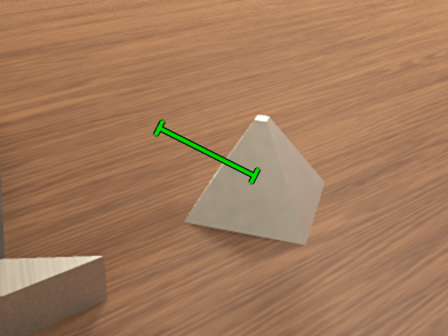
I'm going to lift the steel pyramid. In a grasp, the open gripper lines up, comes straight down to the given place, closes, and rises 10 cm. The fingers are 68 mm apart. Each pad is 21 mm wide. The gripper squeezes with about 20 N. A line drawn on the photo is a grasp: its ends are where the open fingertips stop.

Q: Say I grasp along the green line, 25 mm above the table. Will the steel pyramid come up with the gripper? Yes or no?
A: No
